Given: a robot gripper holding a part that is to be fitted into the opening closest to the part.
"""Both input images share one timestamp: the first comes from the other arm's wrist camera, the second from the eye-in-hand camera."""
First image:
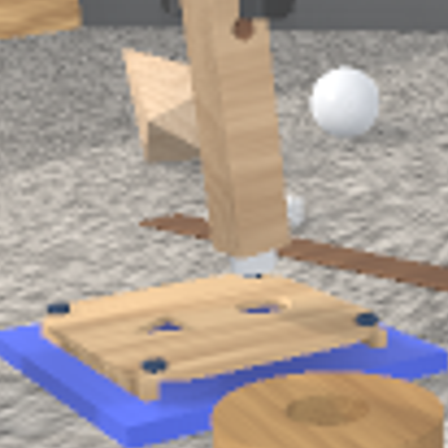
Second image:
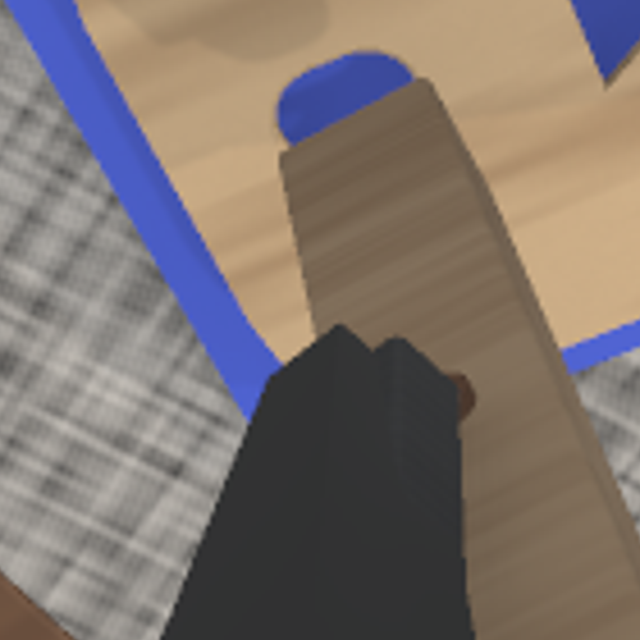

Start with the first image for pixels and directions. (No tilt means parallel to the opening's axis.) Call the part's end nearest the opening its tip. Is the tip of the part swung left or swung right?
It's swung right.
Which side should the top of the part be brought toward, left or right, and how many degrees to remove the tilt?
Right, 4°
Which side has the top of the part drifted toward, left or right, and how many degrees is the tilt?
Left, 4°
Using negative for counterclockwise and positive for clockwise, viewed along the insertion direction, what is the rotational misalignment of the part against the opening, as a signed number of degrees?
-4°
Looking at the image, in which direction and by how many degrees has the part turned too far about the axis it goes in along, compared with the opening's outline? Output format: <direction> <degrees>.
counterclockwise 4
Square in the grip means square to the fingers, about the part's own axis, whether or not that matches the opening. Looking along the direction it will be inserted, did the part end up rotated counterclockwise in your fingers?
No
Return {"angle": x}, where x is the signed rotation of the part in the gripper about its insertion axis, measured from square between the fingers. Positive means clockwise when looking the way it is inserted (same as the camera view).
{"angle": 15}
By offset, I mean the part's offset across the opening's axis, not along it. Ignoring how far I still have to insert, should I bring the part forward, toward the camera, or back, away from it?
I should bring it back.
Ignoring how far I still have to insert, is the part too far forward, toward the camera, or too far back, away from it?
It's too far forward.
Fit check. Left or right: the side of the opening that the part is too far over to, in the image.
Left
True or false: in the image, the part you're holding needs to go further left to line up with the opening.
False
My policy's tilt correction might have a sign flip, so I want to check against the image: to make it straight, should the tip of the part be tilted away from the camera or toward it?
The tip should be tilted toward the camera.
